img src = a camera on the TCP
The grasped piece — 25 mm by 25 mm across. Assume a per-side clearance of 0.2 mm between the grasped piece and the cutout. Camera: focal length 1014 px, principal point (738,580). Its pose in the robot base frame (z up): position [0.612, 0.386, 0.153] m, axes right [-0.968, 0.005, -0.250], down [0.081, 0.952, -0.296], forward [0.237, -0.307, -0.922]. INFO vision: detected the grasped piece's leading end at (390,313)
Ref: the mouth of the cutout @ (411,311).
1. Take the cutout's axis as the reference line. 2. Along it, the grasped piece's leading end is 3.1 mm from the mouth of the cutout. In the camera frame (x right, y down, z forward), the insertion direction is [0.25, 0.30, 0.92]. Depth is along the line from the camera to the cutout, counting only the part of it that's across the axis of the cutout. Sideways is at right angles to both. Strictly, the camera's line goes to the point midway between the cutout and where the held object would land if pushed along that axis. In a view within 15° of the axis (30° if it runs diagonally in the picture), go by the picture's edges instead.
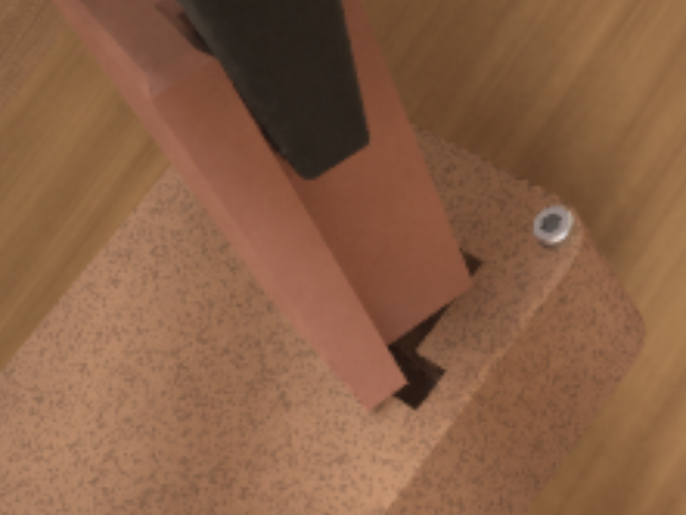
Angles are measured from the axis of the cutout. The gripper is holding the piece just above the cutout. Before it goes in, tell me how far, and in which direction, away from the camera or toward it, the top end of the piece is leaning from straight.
9.5 degrees, toward the camera
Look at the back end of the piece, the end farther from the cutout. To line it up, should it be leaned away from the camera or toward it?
Away
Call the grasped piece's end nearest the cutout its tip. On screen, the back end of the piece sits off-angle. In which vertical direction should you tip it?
Down
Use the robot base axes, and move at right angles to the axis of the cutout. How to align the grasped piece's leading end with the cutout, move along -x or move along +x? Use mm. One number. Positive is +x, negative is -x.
-2
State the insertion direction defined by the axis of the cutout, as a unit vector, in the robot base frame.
[0.00, 0.00, -1.00]
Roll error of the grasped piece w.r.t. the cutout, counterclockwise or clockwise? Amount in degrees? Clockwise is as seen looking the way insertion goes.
11.9 degrees clockwise
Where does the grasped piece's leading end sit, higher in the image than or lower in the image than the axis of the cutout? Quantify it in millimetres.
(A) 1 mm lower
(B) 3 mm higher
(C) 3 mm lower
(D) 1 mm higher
C
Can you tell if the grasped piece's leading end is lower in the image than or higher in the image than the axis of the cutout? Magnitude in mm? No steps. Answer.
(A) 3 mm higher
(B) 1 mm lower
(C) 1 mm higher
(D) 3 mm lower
D
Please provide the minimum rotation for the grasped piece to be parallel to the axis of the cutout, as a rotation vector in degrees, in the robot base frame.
[-1, 15, 0]
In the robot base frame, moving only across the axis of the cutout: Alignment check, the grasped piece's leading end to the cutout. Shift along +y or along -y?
-y
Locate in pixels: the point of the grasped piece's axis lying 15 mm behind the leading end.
(356,252)
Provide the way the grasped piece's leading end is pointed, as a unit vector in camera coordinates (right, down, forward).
[-0.01, 0.33, 0.94]
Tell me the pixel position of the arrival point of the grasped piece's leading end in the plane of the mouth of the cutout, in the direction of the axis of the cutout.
(401,324)
